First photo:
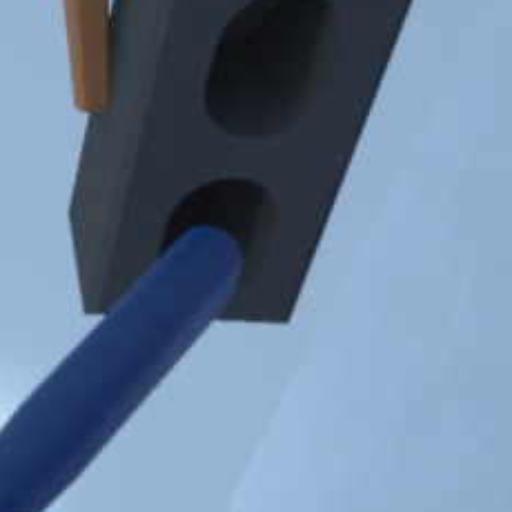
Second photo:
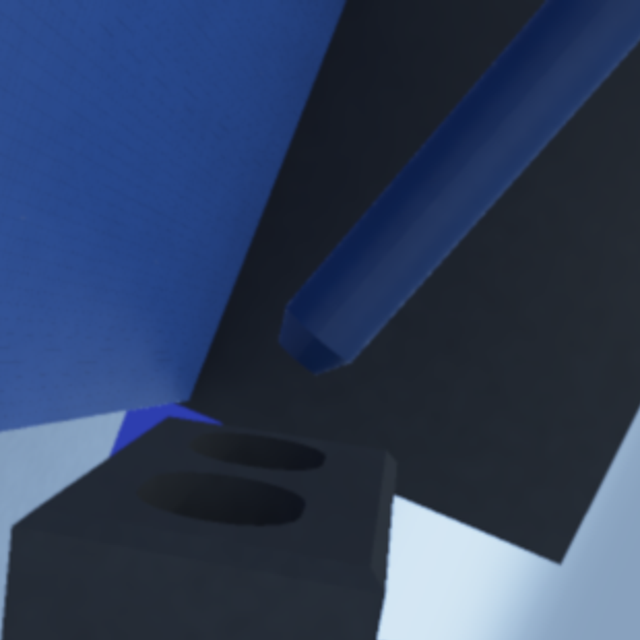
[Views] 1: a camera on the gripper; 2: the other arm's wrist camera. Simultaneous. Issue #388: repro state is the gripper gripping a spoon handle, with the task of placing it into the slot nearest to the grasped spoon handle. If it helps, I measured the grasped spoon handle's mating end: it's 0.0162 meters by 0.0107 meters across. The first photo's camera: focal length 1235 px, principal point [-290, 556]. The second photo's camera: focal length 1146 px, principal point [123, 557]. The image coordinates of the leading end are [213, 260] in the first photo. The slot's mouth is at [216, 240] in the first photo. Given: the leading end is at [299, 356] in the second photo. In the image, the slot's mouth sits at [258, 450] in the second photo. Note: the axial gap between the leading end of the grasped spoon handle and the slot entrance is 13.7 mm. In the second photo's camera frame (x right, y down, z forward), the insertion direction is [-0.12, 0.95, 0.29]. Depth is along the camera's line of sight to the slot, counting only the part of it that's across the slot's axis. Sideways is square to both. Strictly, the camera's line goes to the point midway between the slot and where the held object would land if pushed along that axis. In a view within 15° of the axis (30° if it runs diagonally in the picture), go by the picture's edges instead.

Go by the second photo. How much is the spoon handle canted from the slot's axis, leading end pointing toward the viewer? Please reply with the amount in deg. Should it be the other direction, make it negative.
-2
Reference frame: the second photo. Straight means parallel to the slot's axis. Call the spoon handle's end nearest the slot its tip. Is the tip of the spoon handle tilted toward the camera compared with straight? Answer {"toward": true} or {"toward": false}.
{"toward": false}
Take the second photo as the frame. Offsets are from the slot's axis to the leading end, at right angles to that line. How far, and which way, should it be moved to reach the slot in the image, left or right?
3.4 mm left
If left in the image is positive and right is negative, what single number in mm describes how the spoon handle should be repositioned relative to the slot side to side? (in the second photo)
+3.4 mm
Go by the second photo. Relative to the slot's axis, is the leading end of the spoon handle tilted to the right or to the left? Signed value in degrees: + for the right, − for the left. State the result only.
-32
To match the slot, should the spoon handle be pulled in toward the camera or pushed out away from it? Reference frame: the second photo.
Pushed out
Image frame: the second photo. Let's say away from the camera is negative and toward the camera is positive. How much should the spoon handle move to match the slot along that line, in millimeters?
-5.0 mm
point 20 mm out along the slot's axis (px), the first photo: [236, 308]
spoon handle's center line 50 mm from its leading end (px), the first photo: [65, 424]
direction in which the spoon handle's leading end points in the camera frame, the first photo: [0.63, -0.59, 0.51]
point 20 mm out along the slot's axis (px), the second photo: [281, 301]
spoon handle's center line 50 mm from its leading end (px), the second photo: [595, 18]
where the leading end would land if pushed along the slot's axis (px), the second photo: [282, 461]
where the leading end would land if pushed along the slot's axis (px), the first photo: [200, 215]
